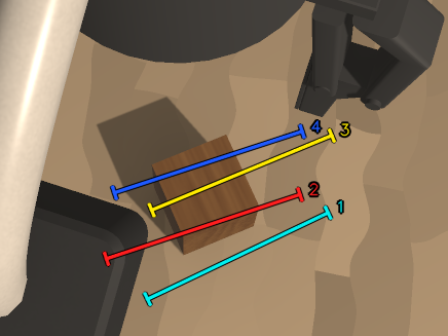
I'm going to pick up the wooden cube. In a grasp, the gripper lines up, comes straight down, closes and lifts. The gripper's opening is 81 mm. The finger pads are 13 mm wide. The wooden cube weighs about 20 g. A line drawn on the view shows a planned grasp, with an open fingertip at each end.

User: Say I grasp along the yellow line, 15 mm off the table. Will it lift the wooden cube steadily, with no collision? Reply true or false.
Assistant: true
